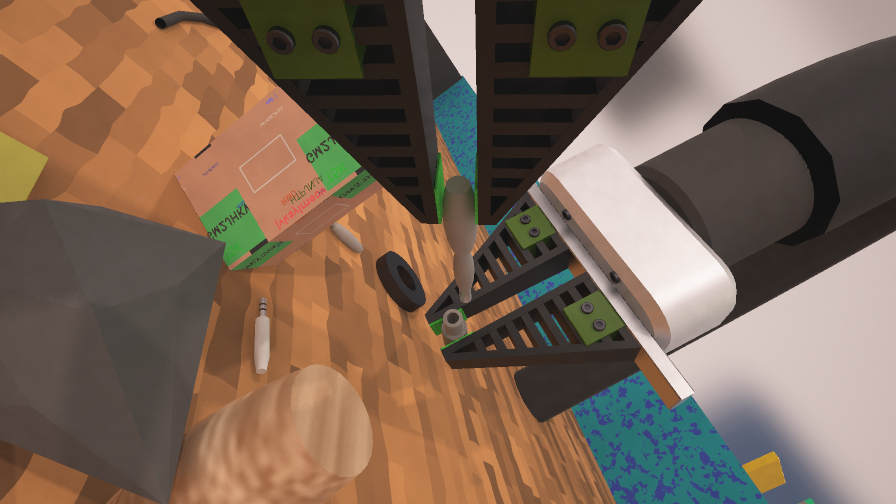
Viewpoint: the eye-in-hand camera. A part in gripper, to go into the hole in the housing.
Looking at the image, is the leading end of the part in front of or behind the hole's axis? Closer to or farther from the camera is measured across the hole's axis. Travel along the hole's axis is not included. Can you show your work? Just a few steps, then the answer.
Tip at (465, 298), hole at (452, 317)
Gap along the axis ≈ 2.4 mm
Pushed straight in, it lands at (465, 300)
Its miss has a component of 15.8 px away from the viewer
Scale that way ≈ 2.27 px/mm
Offset = 15.8 / 2.27 = 7.0 mm
Answer: Behind

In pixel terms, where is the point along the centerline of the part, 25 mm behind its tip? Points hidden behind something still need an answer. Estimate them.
(463, 267)

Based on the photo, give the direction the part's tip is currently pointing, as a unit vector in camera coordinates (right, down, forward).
[0.06, 0.53, 0.84]

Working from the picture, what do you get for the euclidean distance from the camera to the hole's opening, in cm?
18.1 cm

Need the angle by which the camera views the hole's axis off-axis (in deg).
24°

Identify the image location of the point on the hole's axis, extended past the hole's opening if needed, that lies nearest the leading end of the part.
(452, 315)
